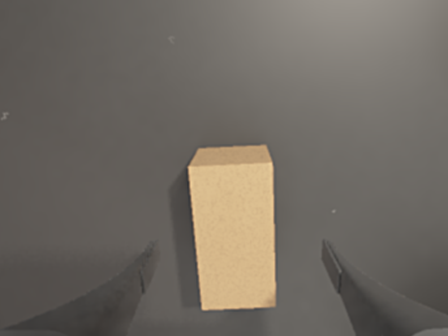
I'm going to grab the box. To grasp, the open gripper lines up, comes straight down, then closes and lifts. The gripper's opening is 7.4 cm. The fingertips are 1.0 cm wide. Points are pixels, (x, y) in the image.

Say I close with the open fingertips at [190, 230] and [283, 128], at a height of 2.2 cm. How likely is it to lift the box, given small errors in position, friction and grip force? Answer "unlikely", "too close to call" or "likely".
too close to call
